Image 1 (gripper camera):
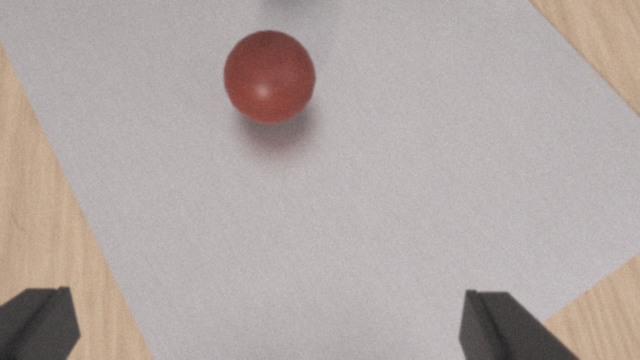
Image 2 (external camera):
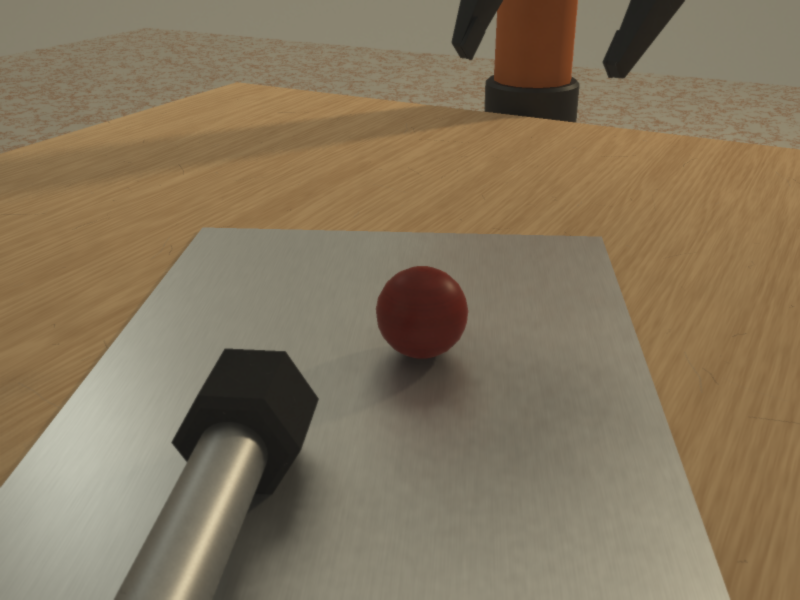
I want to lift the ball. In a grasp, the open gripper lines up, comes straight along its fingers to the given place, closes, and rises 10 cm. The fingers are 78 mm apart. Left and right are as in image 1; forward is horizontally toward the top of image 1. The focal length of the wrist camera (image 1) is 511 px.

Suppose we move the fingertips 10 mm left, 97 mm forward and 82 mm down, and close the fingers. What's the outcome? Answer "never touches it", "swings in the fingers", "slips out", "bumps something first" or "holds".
slips out
